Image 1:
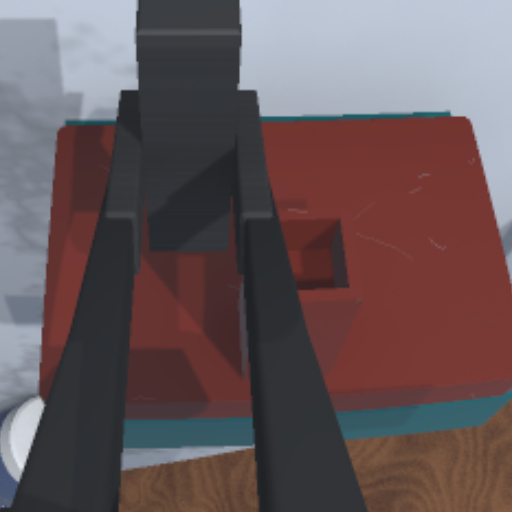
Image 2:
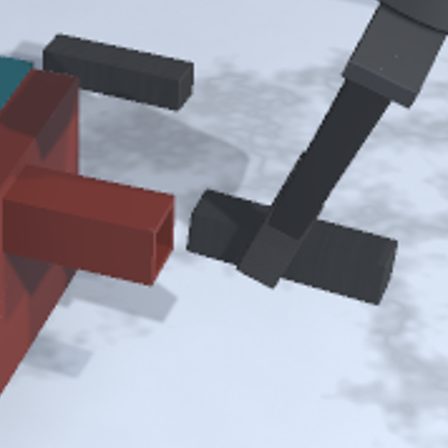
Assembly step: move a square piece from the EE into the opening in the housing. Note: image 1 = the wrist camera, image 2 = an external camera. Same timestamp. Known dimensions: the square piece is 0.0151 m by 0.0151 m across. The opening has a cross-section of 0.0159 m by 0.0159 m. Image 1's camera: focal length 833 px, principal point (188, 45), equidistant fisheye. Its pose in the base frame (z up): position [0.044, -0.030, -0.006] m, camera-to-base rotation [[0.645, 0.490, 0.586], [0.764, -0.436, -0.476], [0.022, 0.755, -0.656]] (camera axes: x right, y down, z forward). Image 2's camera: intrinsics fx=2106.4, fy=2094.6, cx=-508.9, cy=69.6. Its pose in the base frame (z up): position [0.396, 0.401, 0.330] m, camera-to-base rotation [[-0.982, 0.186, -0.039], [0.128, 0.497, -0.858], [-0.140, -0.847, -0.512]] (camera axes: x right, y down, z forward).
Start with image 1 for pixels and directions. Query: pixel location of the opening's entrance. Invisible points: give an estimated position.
(305, 254)
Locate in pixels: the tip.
(188, 220)
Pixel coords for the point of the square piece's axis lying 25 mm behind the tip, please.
(188, 143)
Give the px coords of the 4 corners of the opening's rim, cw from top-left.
(263, 221), (340, 218), (349, 287), (269, 291)
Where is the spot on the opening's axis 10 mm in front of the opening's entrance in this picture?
(312, 230)
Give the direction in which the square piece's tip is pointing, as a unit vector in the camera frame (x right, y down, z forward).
[0.00, 0.71, 0.70]
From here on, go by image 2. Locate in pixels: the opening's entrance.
(163, 240)
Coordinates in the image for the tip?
(195, 219)
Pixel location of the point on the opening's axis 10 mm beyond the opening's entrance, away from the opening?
(196, 247)
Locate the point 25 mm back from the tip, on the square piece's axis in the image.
(275, 241)
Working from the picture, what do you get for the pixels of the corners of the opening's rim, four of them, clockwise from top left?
(172, 206), (171, 247), (154, 275), (156, 234)
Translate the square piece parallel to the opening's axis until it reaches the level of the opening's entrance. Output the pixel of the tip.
(186, 217)
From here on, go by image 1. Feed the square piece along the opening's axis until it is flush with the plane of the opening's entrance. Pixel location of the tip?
(188, 227)
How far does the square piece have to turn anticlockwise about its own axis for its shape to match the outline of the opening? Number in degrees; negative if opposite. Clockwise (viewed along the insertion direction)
1
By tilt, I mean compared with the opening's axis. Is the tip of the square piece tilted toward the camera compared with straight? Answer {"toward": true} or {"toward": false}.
{"toward": true}
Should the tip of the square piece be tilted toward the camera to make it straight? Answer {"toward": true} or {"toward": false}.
{"toward": false}
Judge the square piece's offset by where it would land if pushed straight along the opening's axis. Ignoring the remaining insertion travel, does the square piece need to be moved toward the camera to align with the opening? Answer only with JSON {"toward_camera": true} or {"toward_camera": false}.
{"toward_camera": true}
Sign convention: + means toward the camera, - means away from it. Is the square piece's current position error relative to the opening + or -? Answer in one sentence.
The error is -.
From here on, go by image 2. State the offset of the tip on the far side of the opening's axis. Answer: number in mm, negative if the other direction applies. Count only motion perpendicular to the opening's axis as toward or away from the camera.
22.7
